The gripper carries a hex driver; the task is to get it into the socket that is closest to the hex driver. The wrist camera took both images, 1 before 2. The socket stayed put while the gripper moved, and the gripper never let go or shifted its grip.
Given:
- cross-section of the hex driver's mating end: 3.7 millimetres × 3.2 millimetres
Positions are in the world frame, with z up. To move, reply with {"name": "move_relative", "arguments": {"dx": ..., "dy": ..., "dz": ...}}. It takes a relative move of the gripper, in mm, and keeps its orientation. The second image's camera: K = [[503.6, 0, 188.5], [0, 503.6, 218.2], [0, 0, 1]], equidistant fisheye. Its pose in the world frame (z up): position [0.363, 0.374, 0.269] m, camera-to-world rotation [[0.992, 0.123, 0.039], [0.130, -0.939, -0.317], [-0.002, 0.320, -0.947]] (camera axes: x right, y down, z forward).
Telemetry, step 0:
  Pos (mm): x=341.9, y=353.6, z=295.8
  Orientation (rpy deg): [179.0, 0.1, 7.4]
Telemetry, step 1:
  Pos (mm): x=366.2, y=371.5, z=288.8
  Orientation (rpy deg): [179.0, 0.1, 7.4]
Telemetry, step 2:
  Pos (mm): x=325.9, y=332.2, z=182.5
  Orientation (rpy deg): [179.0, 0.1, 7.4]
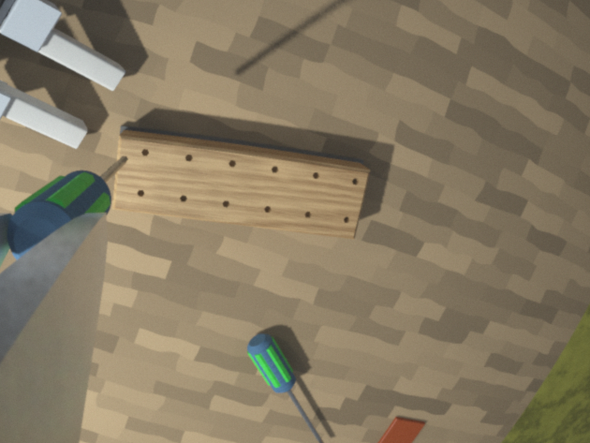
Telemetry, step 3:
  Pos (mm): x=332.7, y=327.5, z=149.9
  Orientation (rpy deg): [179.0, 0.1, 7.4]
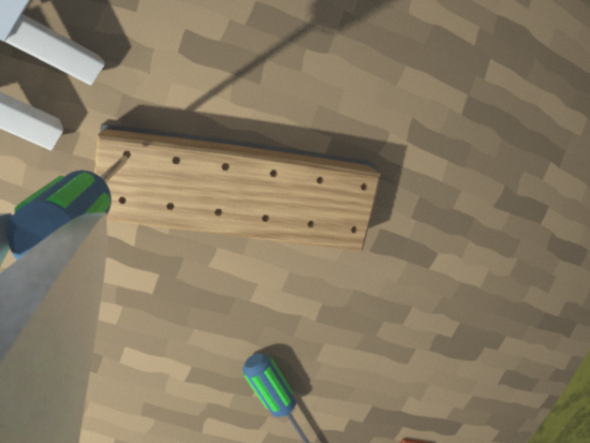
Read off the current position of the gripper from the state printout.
x=332.7, y=327.5, z=149.9
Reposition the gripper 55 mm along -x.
{"name": "move_relative", "arguments": {"dx": -55.0, "dy": 0.0, "dz": 0.0}}
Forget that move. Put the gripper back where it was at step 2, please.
{"name": "move_relative", "arguments": {"dx": -6.8, "dy": 4.7, "dz": 32.6}}
